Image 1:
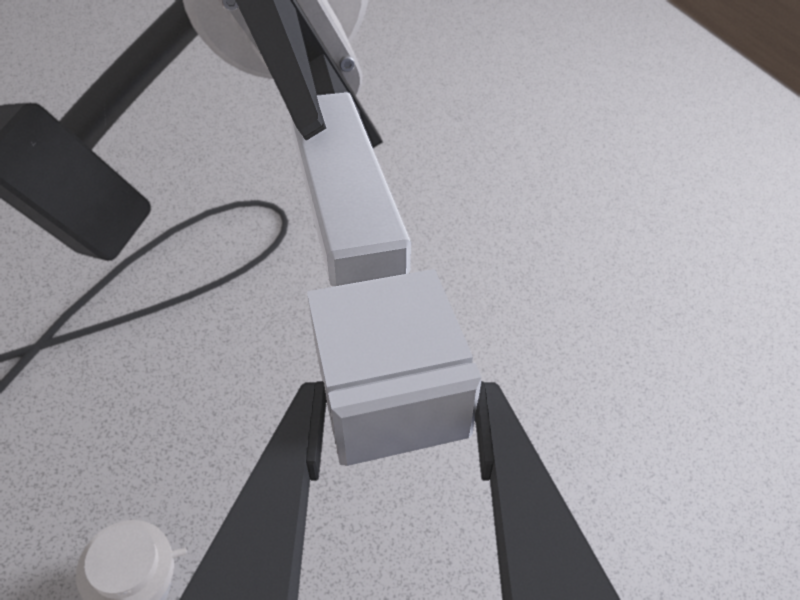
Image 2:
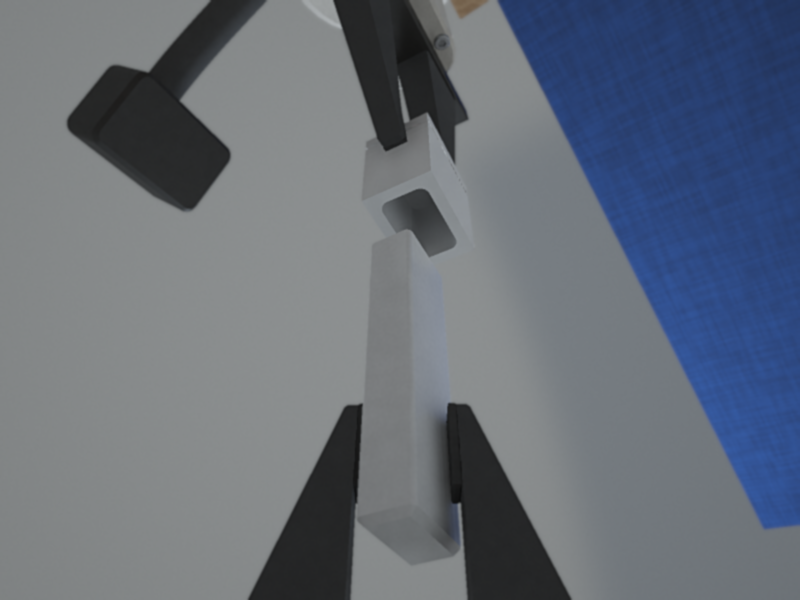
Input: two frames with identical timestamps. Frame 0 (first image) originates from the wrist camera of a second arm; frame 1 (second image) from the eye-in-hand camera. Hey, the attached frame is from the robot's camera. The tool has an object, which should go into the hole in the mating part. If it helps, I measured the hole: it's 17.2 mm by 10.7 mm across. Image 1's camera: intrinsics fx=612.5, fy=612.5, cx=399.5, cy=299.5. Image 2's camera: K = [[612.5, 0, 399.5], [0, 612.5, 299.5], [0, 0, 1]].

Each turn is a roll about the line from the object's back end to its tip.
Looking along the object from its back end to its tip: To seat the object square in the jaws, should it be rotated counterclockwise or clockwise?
clockwise
